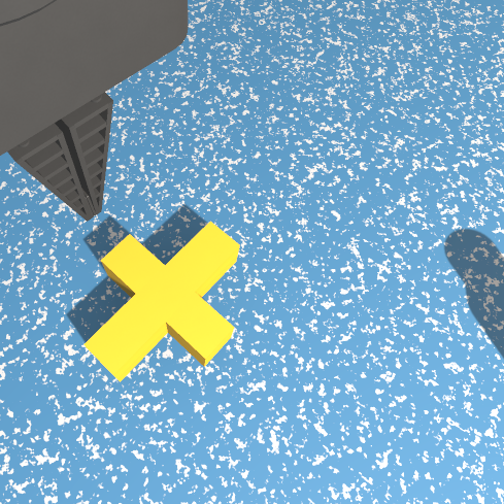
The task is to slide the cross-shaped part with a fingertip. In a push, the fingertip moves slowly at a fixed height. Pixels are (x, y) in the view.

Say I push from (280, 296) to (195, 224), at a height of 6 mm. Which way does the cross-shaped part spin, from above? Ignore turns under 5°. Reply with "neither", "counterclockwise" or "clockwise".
counterclockwise
